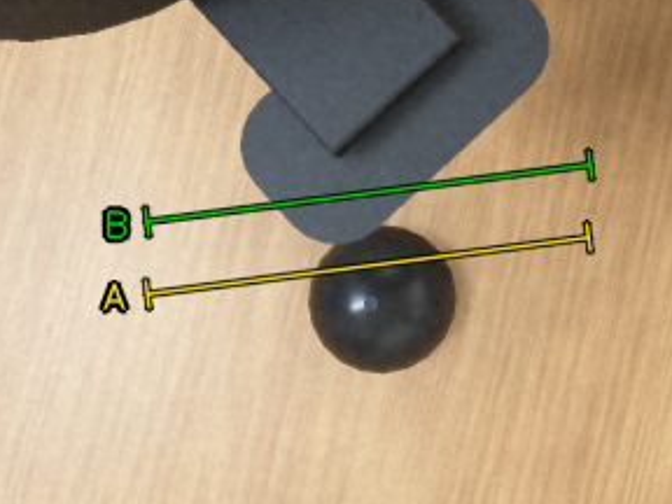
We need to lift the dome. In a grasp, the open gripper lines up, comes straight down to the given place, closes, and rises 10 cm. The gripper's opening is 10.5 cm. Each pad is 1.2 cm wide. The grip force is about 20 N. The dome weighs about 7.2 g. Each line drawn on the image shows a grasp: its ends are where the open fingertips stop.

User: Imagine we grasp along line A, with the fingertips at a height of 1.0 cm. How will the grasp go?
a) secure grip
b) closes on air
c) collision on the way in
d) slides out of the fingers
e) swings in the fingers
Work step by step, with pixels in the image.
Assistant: Open fingertips: [147, 294] and [588, 237]
Way in: clear.
The fingers overlap it by 0.8 cm from their tips.
They meet a corner or a slope.
That's too steep for friction to hold.
Answer: d
